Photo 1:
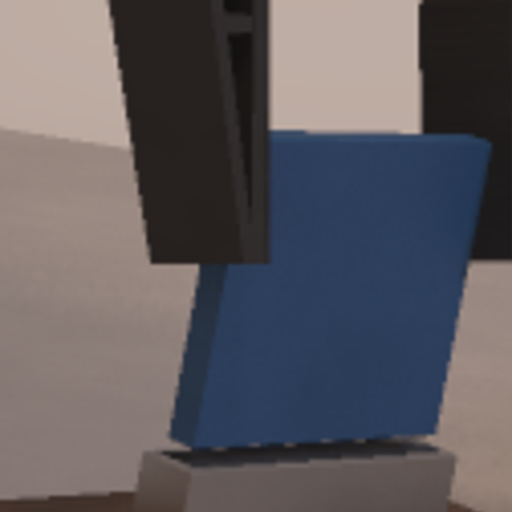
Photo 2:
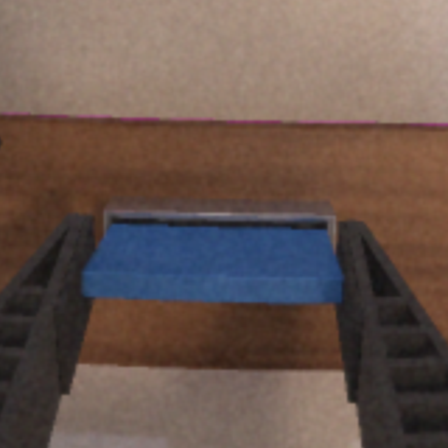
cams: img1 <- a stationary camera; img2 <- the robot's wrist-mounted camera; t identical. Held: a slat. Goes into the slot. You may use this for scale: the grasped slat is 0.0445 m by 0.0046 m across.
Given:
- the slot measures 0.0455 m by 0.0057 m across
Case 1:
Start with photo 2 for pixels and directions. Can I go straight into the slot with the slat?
Yes. It's lined up and straight, so push it straight in.
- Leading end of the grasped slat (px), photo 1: [305, 437]
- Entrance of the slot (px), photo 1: [305, 451]
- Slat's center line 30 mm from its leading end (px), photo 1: [348, 209]
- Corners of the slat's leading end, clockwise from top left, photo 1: [168, 438], [410, 425], [435, 435], [193, 449]
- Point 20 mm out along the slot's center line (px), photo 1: [333, 300]
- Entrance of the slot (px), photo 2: [218, 234]
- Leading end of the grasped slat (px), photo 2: [218, 238]
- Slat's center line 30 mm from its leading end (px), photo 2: [213, 275]
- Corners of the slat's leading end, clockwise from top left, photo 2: [111, 223], [326, 229], [325, 250], [111, 245]
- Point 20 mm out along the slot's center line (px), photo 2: [215, 257]
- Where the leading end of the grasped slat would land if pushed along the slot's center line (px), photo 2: [218, 236]
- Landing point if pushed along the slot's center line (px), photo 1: [302, 450]
